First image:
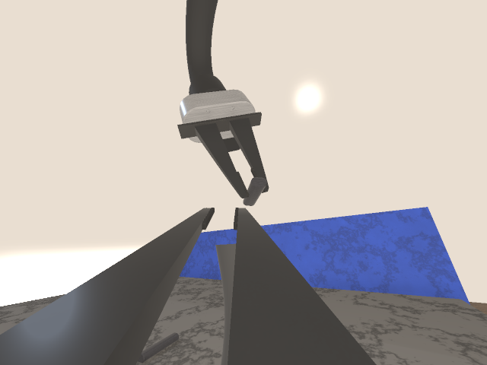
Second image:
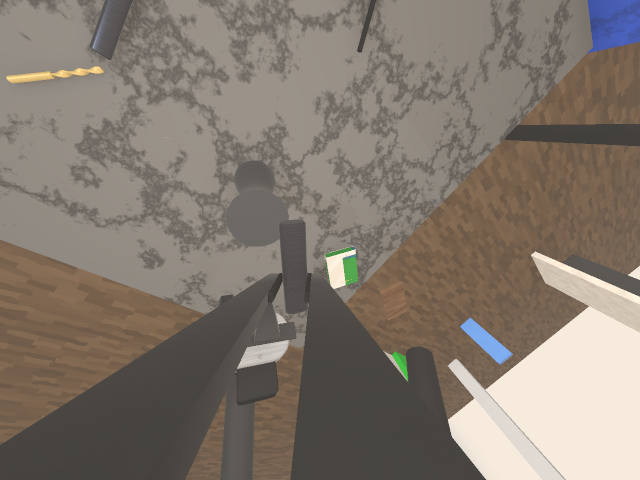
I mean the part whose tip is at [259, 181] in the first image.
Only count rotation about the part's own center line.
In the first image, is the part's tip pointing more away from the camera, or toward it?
Toward
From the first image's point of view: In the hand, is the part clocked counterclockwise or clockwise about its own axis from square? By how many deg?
Clockwise, 19°
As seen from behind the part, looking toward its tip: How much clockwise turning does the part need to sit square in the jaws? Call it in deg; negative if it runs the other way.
19
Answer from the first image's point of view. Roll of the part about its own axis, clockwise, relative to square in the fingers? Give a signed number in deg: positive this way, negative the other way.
19
